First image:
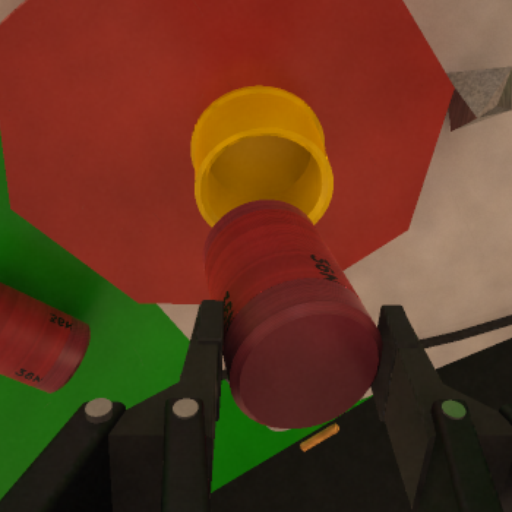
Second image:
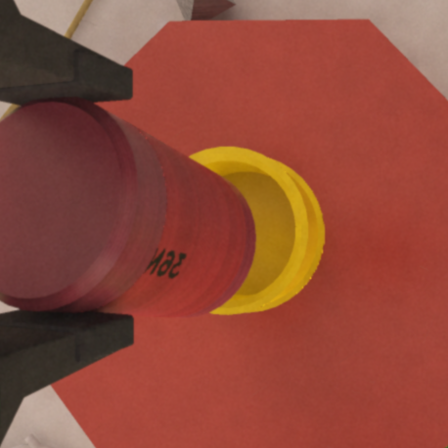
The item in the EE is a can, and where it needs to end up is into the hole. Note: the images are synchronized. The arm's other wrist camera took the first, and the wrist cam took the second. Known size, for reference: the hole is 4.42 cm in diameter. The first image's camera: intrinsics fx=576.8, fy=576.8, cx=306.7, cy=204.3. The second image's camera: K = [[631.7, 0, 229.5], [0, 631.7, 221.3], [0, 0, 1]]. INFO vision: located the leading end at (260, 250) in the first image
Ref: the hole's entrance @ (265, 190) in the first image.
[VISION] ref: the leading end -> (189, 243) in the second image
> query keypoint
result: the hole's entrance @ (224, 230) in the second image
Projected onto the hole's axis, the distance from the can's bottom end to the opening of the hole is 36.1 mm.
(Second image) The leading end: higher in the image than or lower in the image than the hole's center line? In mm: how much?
4.6 mm lower

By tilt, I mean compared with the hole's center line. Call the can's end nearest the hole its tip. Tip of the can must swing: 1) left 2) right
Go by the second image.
1

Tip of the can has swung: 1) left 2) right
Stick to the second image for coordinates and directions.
2

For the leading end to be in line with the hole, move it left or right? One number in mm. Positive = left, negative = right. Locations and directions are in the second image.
-0.1

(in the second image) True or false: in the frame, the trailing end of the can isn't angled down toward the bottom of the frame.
True
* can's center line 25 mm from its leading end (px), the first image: (278, 292)
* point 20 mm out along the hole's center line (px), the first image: (270, 221)
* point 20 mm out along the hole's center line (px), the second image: (206, 227)
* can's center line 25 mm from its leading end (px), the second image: (139, 228)
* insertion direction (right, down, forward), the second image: [0.23, 0.05, 0.97]
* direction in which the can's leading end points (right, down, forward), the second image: [0.38, 0.16, 0.91]
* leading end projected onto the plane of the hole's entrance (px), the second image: (223, 244)
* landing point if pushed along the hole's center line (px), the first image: (253, 190)

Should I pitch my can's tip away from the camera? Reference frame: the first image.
No.
